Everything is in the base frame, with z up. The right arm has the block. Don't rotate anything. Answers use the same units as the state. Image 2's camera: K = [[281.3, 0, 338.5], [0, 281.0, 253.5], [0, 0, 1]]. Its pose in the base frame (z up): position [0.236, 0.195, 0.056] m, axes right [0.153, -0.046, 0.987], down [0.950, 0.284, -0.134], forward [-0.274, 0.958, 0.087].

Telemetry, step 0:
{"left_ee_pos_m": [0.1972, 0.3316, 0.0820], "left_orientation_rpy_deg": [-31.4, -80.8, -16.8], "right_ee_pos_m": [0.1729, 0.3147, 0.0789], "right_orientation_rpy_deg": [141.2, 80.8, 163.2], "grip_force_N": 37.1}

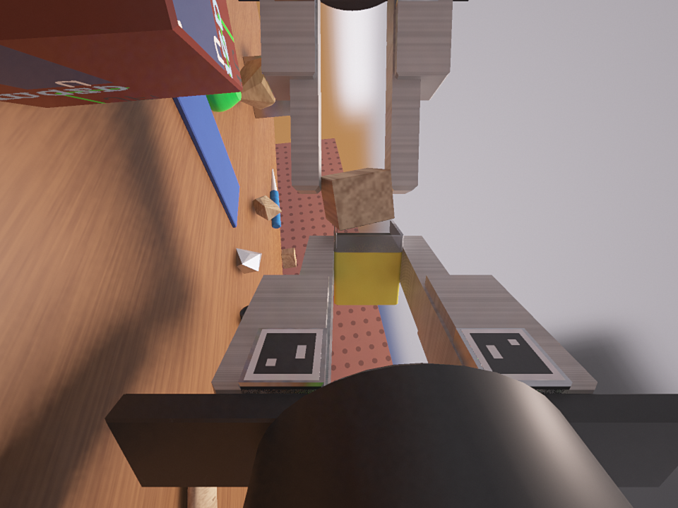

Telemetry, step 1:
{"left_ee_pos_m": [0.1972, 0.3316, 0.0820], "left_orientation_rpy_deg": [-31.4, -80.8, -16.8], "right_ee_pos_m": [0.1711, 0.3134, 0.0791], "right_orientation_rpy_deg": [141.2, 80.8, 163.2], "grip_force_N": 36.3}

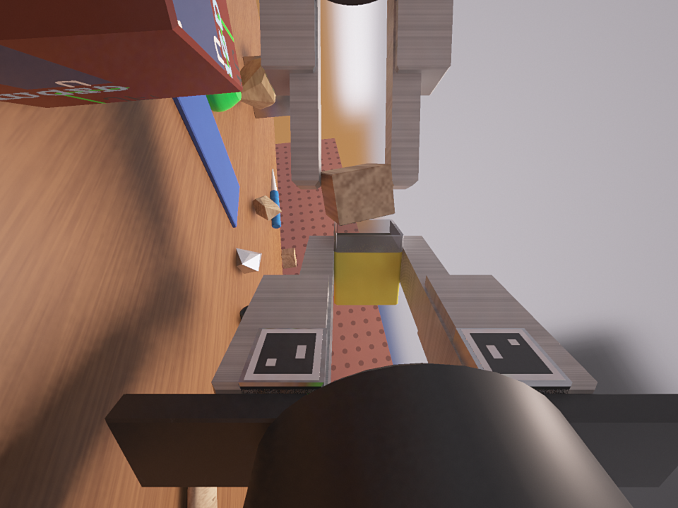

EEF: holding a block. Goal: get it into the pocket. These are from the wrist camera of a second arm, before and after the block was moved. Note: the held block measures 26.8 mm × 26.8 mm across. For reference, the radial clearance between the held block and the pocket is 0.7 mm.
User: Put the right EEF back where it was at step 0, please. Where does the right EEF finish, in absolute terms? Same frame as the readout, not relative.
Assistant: [0.1729, 0.3147, 0.0789]

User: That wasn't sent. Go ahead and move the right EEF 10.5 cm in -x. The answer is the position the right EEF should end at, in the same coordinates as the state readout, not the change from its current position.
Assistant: [0.0661, 0.3134, 0.0791]
